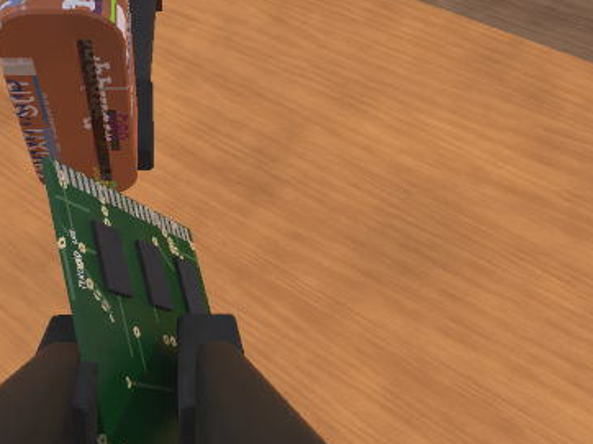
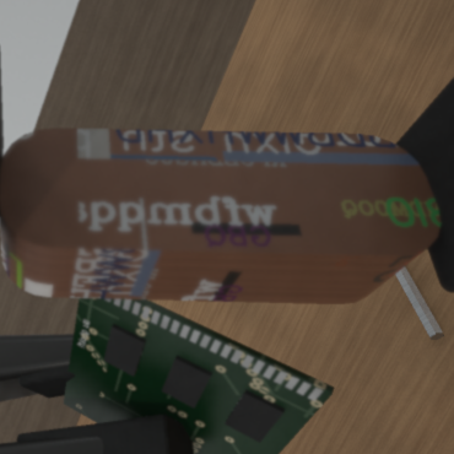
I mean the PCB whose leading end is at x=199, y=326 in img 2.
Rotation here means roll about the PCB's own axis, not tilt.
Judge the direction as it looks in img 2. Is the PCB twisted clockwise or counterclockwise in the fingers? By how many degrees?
31 degrees clockwise

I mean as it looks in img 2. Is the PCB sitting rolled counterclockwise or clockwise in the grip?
Clockwise

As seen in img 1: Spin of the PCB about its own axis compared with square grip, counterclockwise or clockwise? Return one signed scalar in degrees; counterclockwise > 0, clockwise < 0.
31
